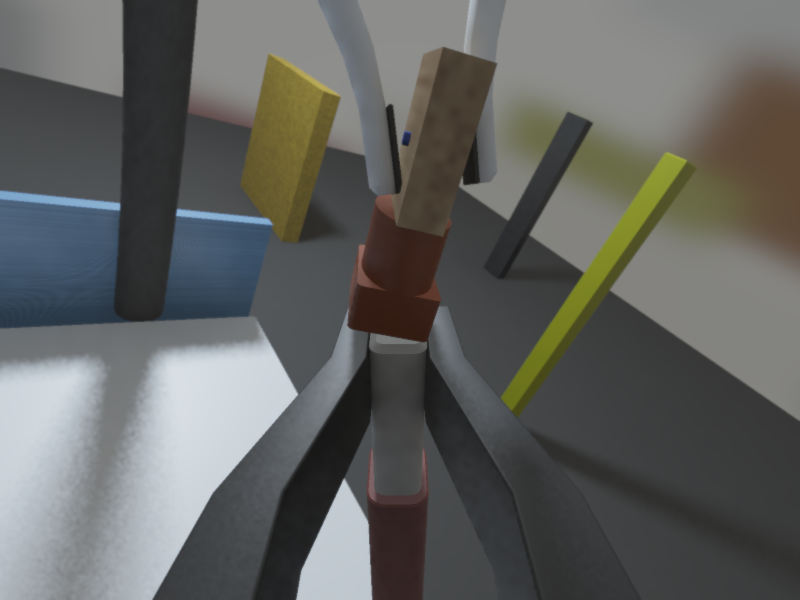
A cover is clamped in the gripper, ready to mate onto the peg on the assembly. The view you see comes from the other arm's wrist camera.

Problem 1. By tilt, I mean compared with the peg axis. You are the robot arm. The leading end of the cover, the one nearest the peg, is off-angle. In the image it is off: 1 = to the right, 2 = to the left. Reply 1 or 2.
2
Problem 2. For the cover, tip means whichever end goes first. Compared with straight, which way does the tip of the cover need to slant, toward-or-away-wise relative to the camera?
Away from the camera
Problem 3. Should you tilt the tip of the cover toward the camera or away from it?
away
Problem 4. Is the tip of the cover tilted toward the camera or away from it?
toward
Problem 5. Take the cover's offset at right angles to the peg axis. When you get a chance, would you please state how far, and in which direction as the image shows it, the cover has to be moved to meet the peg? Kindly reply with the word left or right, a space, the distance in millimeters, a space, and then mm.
right 3 mm
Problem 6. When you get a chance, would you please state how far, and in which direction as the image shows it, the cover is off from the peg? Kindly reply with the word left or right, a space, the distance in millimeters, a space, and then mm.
left 3 mm
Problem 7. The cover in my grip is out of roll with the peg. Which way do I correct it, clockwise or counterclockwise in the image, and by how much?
Clockwise, by 3°.
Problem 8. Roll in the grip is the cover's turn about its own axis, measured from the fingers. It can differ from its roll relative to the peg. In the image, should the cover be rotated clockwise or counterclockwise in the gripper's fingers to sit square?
counterclockwise
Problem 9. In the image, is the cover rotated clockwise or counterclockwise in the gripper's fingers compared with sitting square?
clockwise
